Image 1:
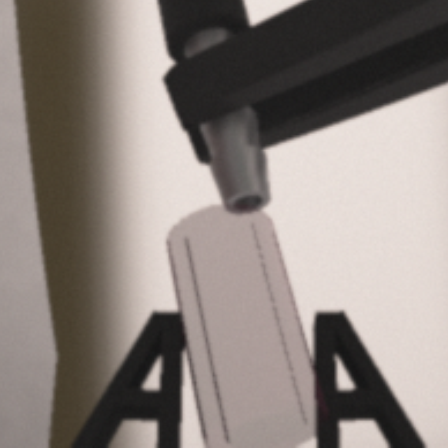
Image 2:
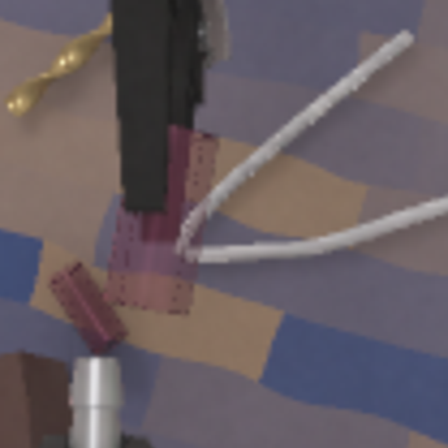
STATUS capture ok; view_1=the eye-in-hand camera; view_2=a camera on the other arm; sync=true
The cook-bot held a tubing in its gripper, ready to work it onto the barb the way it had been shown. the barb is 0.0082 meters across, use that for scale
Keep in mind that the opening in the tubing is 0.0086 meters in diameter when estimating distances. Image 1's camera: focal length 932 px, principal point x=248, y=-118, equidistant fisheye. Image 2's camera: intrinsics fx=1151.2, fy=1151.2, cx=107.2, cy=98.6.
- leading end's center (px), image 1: x=220, y=235
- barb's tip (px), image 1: x=247, y=202
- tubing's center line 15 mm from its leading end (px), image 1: x=243, y=336
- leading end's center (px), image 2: x=146, y=308
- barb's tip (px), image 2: x=97, y=359
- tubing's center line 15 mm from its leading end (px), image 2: x=162, y=211
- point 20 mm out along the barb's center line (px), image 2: x=98, y=224
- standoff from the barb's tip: 7.5 mm
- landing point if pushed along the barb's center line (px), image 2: x=145, y=358
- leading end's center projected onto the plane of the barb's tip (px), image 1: x=209, y=184
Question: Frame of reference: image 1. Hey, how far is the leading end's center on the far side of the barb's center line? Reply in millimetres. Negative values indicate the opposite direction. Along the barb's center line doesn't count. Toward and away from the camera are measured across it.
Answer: -7.0
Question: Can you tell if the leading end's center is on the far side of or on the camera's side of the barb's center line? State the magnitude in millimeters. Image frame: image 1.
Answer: 7.0 mm to the camera's side
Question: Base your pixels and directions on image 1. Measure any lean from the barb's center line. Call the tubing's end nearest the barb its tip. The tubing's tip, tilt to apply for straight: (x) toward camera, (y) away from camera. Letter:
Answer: x
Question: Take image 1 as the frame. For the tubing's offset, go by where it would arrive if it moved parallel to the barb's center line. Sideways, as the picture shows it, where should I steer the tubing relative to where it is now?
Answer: Further right
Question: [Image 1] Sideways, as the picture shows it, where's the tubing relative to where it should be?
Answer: Too far left
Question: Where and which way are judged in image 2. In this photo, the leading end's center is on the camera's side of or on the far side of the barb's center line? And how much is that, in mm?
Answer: 3.9 mm to the far side
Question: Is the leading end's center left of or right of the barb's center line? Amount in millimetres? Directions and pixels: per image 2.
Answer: 7.3 mm right
